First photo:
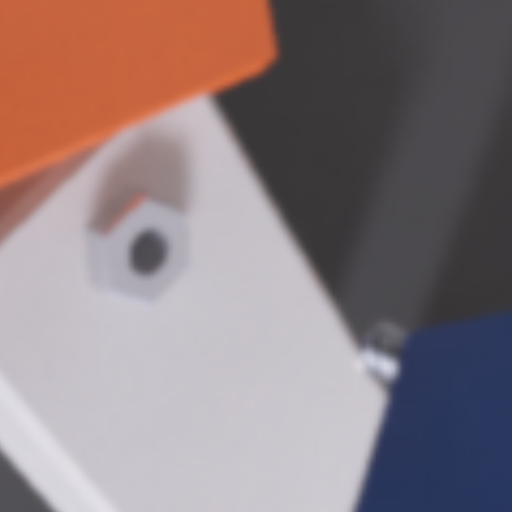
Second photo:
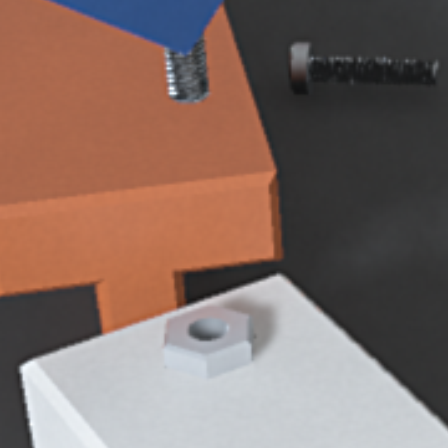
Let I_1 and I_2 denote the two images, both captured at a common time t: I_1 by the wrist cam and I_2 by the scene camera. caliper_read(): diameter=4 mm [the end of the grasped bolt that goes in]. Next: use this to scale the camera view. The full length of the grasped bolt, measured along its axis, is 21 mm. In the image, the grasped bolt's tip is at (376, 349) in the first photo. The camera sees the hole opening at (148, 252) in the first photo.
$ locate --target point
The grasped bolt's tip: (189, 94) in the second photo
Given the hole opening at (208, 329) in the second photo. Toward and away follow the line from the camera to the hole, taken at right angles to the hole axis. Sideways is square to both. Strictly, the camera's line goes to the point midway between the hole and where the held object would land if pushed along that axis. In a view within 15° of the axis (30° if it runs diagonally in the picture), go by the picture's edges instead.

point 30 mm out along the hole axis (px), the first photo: (402, 367)
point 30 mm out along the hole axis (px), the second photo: (181, 66)
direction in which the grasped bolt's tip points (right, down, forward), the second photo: [0.01, 0.81, 0.58]
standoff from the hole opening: 27 mm
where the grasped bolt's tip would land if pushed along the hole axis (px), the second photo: (212, 328)
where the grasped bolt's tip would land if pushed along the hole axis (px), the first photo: (153, 248)
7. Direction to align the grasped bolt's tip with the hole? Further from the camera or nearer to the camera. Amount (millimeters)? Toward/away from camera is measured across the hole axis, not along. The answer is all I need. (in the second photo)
0 mm
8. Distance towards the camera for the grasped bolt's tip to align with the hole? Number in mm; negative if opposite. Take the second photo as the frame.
0
